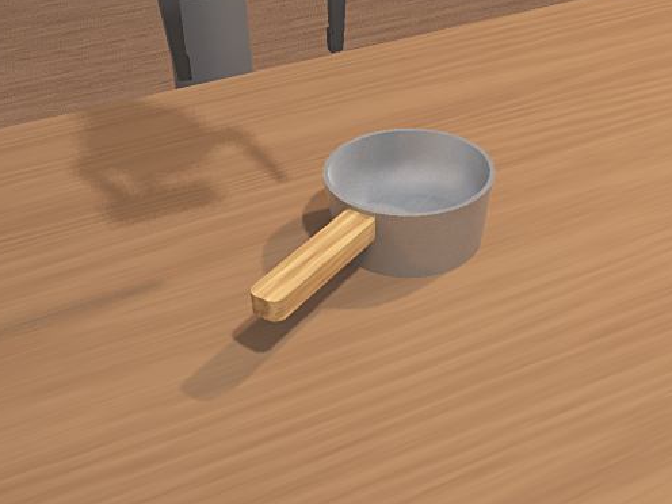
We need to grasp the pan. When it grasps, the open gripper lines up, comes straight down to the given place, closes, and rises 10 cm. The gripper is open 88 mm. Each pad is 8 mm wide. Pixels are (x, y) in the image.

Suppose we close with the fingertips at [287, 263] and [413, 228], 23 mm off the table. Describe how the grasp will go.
It swings in the fingers, since they grip too far from its center of mass.
